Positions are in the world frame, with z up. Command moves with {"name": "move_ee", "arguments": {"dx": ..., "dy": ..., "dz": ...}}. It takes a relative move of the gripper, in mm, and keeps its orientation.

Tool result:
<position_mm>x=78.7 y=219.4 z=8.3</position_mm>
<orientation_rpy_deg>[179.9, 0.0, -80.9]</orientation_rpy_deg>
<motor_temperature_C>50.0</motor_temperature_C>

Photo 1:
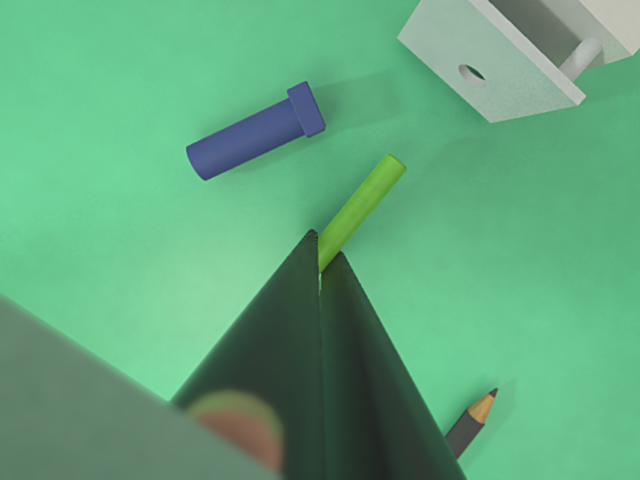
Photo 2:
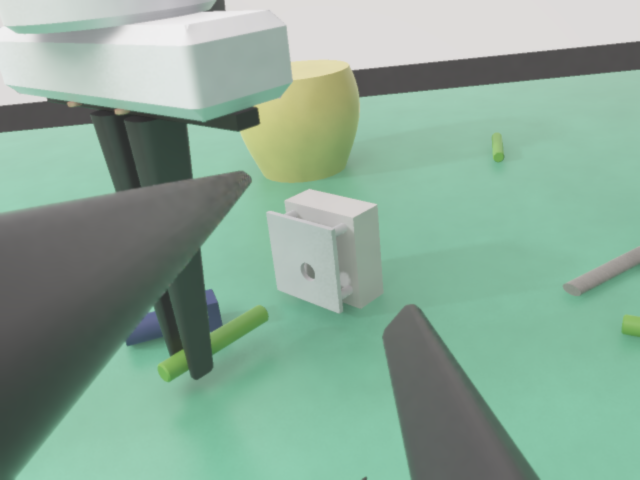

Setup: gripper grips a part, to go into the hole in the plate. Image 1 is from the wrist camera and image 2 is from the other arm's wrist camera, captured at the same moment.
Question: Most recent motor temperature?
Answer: 50.0 C
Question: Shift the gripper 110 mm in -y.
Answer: {"name": "move_ee", "arguments": {"dx": 0.0, "dy": -110.0, "dz": 0.0}}
